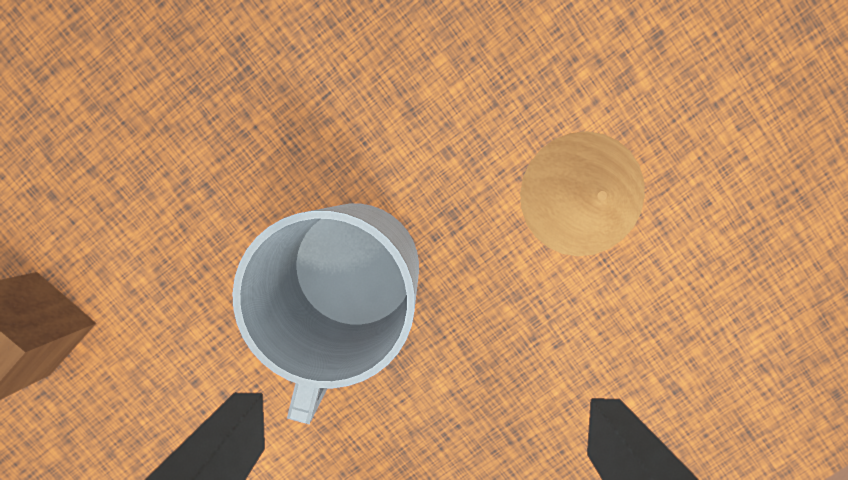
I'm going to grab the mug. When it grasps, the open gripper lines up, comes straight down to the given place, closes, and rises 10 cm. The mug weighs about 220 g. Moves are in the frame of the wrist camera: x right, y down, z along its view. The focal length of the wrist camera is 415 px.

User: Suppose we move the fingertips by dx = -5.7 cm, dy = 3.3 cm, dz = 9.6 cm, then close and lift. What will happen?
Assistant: The fingers miss it, and close on air.

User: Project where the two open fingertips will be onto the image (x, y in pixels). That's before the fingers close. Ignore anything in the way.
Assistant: (223, 403) and (396, 406)

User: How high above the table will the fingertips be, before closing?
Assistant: 7.6 cm
